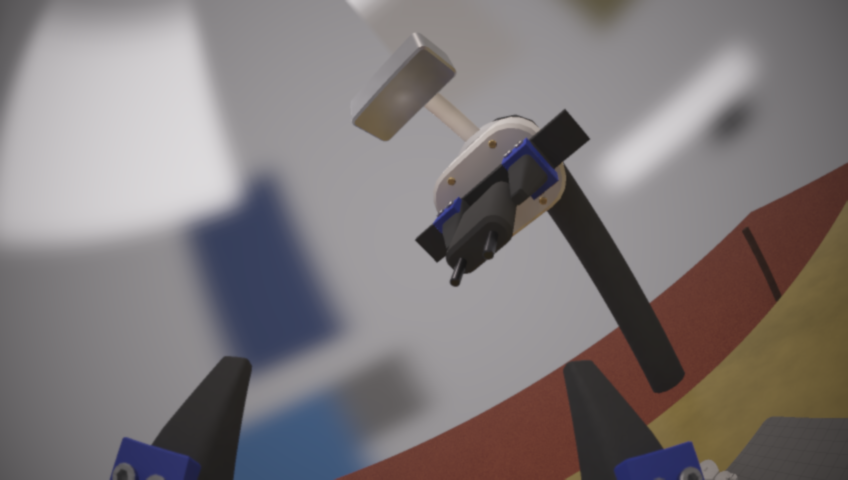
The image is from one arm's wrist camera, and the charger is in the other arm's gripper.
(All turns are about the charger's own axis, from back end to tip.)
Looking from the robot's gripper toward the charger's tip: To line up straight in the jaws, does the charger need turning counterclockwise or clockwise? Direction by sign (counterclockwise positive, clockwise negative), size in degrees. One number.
4
